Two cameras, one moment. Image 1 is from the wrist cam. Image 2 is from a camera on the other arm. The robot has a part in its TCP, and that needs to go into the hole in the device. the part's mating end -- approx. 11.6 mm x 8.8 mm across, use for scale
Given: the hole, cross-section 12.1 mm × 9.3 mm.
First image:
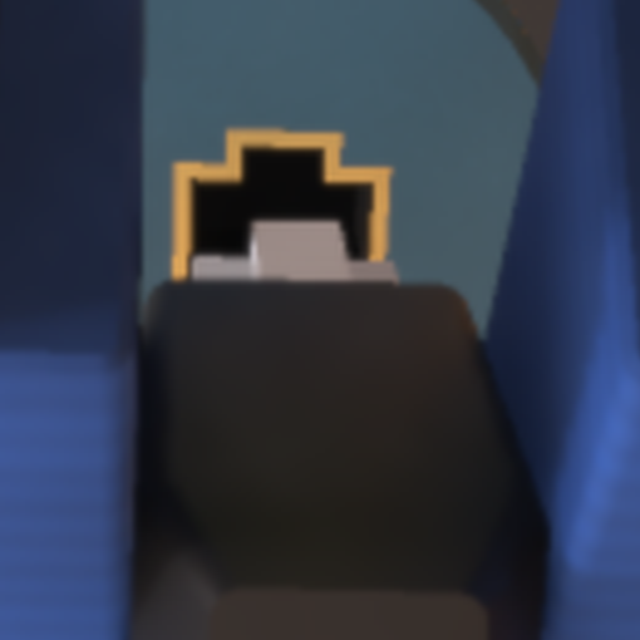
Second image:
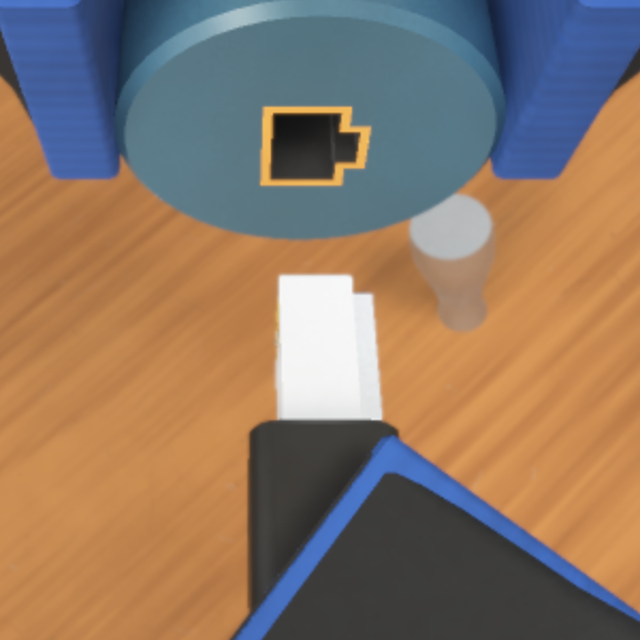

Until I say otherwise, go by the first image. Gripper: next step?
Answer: It's lined up and straight, so slide it straight in.
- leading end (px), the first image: (291, 312)
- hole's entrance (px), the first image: (280, 233)
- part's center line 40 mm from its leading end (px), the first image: (327, 558)
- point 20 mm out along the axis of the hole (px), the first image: (292, 318)
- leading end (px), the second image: (311, 304)
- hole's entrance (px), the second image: (304, 147)
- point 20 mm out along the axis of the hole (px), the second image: (312, 316)
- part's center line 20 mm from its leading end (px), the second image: (321, 513)
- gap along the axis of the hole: 18.7 mm
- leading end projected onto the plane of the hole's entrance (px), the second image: (304, 147)
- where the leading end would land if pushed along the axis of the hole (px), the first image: (280, 233)

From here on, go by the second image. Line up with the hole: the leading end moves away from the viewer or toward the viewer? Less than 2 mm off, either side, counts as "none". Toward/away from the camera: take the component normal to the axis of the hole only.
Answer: none
